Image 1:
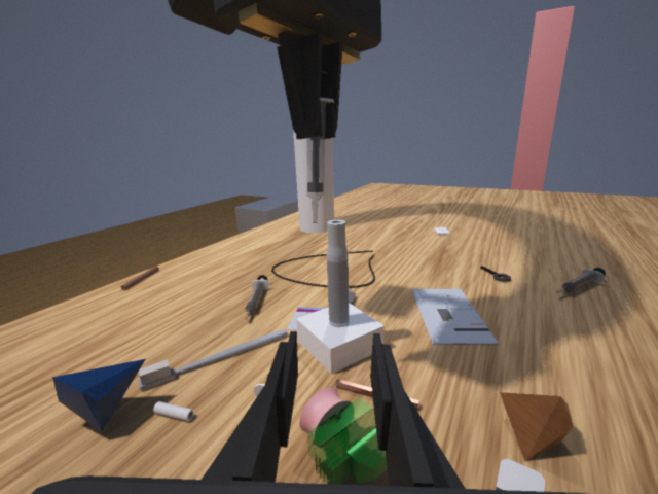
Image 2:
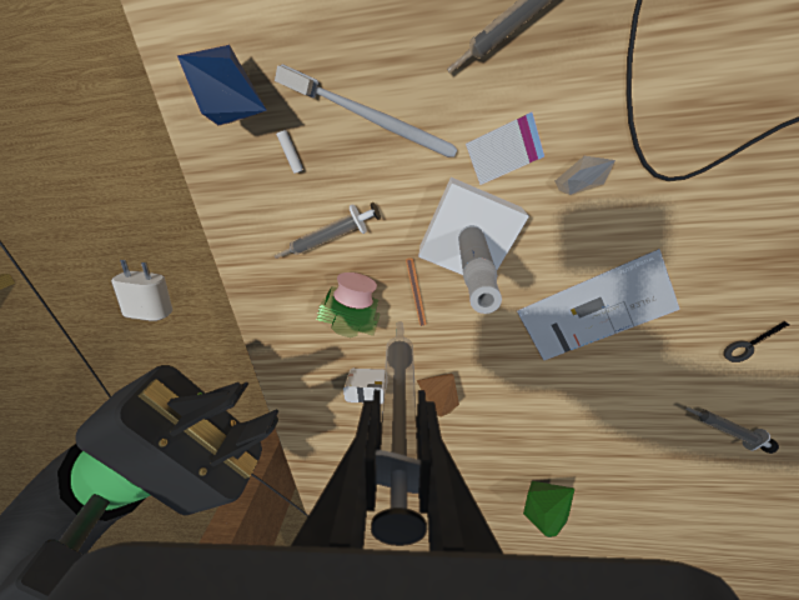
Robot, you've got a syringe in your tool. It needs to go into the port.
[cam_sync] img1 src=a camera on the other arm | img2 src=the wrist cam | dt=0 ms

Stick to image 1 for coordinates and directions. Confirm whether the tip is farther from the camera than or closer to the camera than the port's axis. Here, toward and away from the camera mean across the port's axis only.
Closer
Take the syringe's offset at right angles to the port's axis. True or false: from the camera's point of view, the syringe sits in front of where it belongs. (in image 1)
True
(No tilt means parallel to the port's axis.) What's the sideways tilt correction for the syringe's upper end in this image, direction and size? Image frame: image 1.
Left, 3°
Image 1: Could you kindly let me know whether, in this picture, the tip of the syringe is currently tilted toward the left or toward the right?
The tip is tilted toward the left.
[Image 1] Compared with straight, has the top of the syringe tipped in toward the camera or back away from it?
It has tipped 4 degrees back away from the camera.
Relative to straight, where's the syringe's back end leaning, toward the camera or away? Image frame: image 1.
It's leaning away from the camera.
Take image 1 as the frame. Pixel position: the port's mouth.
(336, 222)
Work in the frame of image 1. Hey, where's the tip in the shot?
(314, 223)
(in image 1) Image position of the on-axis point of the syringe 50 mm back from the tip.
(315, 147)
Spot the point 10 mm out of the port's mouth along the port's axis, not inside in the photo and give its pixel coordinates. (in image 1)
(336, 210)
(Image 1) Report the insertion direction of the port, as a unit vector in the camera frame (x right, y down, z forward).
[0.03, 0.94, 0.33]
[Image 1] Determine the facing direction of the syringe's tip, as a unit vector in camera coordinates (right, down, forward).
[-0.02, 0.97, 0.26]
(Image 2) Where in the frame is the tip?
(399, 323)
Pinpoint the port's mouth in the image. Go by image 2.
(485, 300)
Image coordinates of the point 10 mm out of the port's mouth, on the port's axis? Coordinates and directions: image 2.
(488, 310)
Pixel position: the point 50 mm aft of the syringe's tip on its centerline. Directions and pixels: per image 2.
(399, 400)
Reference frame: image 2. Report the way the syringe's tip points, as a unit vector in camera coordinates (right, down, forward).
[0.02, -0.48, 0.88]
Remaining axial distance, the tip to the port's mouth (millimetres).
10.3 mm
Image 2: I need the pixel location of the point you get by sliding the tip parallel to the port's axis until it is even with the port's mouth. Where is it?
(401, 312)
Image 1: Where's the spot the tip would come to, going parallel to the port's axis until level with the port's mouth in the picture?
(315, 237)
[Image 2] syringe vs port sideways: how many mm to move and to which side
40.8 mm, right
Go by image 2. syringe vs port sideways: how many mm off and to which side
40.8 mm, left
